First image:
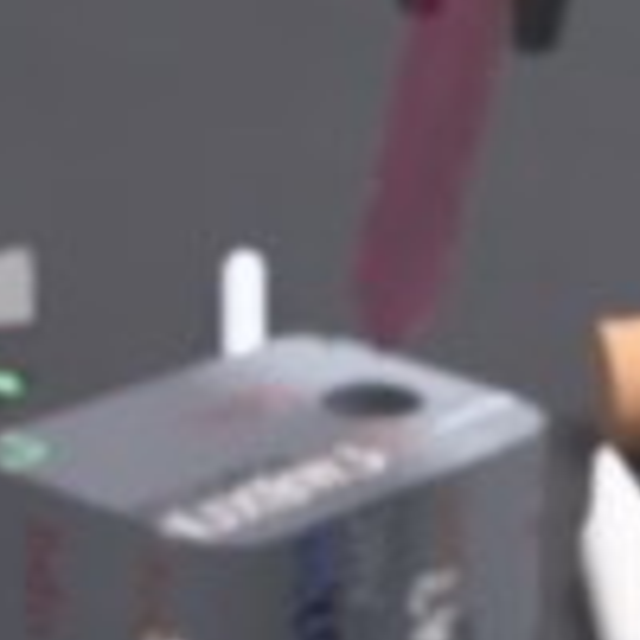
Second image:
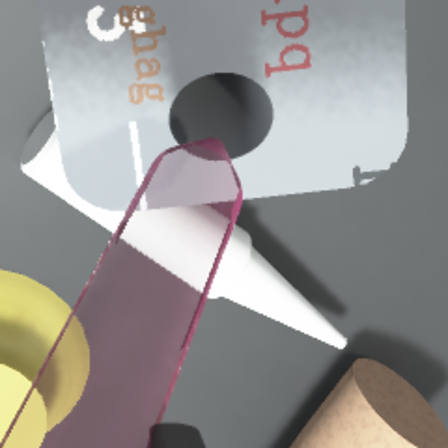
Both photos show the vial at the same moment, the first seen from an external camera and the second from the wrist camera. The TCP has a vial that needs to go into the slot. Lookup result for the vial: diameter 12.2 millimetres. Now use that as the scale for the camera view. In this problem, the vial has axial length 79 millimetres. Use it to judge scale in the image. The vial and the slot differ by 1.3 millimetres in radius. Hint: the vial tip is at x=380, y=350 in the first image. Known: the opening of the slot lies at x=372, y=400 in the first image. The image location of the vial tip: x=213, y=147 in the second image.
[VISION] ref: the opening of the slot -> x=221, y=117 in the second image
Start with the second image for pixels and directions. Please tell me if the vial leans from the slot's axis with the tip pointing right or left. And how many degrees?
18° right
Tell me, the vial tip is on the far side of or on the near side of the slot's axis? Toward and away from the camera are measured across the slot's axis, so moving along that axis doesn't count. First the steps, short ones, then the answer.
The second image: tip at x=213, y=147, slot at x=221, y=117
The first image: tip at x=380, y=350, slot at x=372, y=400
Let g be the gap along the axis, d the offset away from the second image's camera, and s the offset to the right in the second image
s ≈ -2.0 mm
In the second image it looks 3.6 mm out along the axis: 0.57 g + 0.82 d + 0.01 s = 3.6
In the first image it looks 6.9 mm out along the axis: 0.93 g + 0.3 d + 0.21 s = 6.9
Solving: g = 8.3 mm, d = -1.4 mm
So: near side
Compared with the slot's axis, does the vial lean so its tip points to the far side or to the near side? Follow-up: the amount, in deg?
11° to the far side
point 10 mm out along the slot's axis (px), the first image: x=375, y=332
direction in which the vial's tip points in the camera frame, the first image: [-0.25, 0.80, 0.55]
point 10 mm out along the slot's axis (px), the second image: x=231, y=160
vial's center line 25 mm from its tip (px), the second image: x=166, y=250
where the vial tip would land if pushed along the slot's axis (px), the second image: x=205, y=112
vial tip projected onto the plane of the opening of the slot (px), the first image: x=378, y=406
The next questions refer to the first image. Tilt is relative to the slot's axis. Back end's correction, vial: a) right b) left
b
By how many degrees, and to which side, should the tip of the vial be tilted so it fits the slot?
8° to the right
